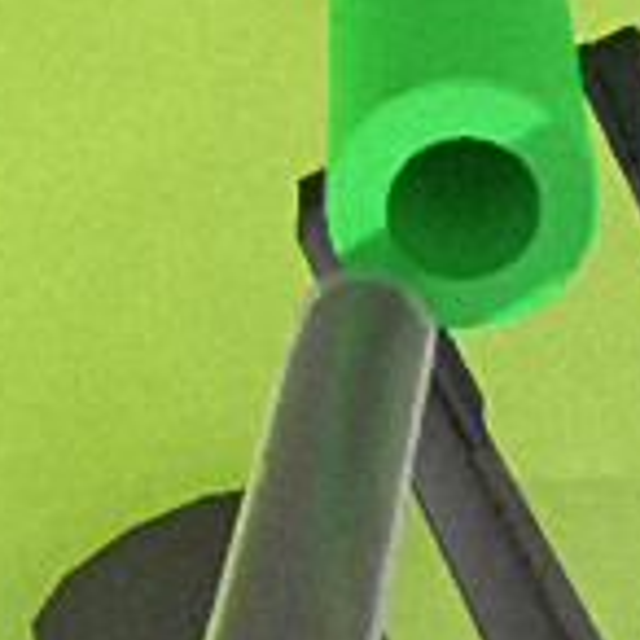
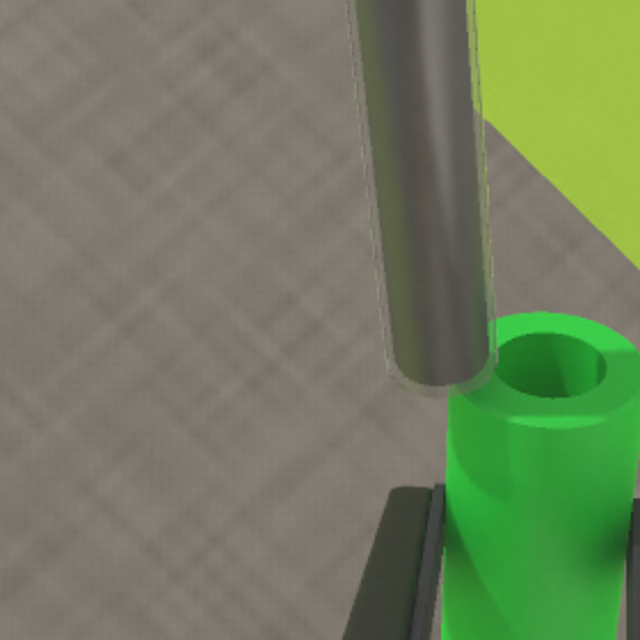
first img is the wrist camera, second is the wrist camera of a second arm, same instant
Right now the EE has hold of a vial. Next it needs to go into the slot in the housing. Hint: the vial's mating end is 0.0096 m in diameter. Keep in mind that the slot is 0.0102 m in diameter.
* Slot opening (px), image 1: (463, 209)
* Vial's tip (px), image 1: (365, 324)
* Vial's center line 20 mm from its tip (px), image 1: (330, 478)
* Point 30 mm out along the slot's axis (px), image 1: (480, 442)
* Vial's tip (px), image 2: (443, 371)
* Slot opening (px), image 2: (549, 364)
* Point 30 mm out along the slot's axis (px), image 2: (574, 43)
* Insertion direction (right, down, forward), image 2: [-0.08, 0.79, 0.60]
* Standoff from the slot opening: 1 mm
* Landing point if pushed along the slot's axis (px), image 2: (443, 382)
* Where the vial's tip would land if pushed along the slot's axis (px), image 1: (365, 315)
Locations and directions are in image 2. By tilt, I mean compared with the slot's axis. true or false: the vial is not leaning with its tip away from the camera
true
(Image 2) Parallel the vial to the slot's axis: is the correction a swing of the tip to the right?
No
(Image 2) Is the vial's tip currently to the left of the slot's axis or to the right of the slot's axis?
Left
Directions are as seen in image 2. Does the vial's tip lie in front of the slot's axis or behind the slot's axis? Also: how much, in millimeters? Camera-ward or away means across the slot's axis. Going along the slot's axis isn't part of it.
4 mm in front
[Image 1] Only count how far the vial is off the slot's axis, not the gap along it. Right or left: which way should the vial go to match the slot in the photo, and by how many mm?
Right, 7 mm
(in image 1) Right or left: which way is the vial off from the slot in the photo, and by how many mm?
Left, 7 mm
